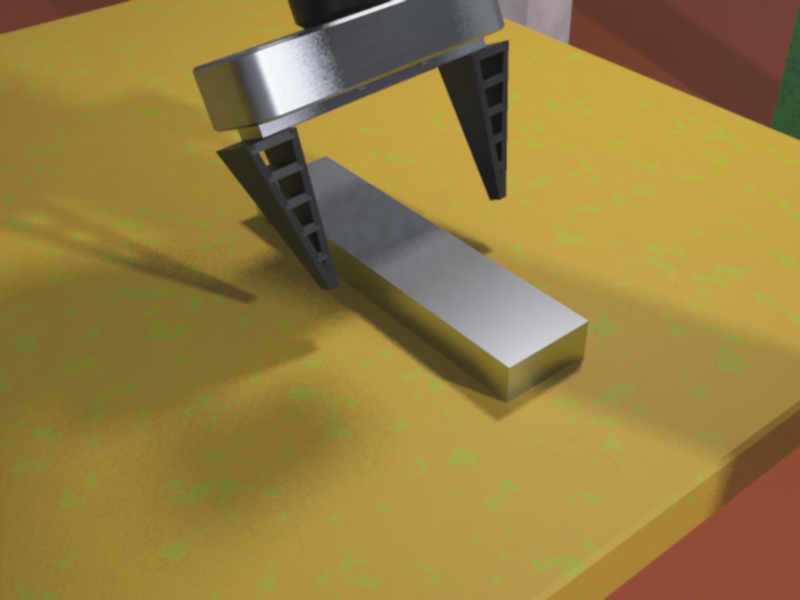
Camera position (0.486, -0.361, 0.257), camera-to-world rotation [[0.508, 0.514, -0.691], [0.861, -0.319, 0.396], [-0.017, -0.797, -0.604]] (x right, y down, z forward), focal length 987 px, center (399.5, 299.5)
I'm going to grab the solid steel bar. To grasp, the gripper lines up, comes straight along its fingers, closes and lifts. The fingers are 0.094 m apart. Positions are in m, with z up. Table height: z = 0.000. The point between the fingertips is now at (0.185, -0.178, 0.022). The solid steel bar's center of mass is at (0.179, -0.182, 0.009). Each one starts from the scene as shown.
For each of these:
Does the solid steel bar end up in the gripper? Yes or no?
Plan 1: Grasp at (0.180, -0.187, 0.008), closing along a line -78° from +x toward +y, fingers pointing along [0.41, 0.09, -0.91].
Yes
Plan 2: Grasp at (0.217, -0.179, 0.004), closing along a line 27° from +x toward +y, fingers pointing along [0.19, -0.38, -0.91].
No
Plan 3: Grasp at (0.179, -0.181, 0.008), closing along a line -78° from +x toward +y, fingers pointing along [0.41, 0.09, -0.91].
Yes
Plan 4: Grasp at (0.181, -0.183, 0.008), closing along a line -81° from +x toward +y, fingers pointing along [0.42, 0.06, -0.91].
Yes
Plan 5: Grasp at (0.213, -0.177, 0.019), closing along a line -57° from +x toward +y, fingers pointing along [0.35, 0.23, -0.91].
No
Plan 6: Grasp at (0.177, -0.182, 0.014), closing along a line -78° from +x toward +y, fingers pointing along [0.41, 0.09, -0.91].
Yes
